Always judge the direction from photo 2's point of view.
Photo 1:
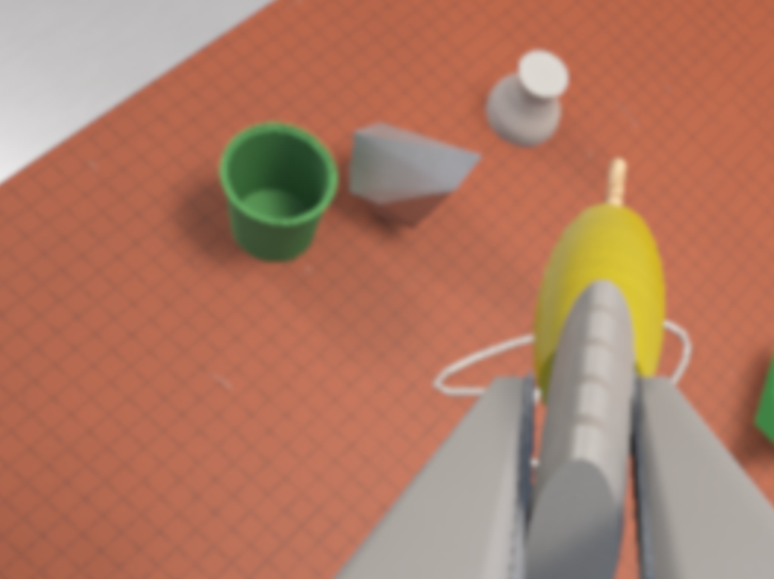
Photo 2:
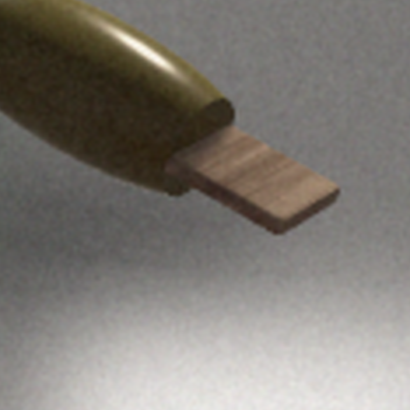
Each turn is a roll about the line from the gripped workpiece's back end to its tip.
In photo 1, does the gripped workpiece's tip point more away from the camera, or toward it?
Away
